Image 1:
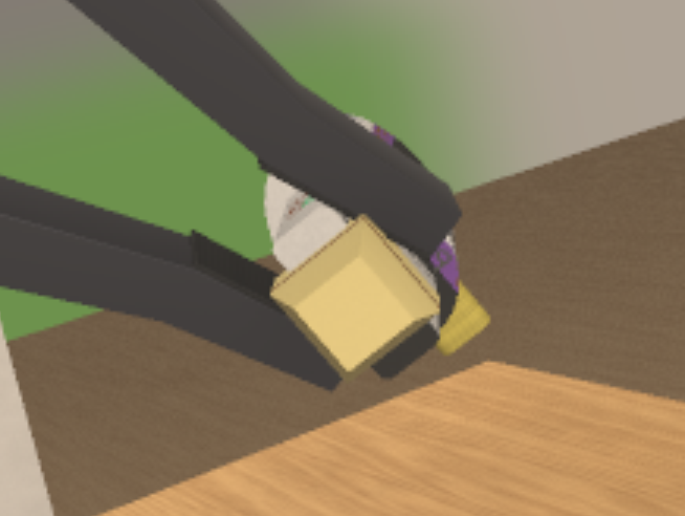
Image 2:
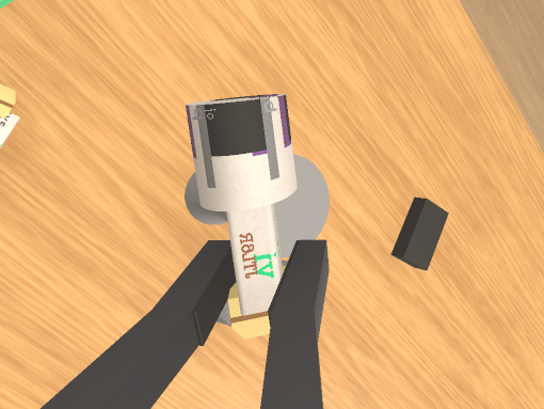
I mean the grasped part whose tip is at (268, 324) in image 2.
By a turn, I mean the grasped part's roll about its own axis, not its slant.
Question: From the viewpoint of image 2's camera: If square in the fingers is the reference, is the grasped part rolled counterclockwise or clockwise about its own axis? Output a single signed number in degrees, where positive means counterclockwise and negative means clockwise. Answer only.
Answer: 16
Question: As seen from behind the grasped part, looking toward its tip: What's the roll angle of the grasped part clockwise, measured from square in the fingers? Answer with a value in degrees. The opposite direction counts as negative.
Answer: -16
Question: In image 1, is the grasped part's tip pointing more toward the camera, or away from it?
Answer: Toward
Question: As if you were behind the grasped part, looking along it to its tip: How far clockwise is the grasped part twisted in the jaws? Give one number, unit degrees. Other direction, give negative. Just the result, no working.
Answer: -16
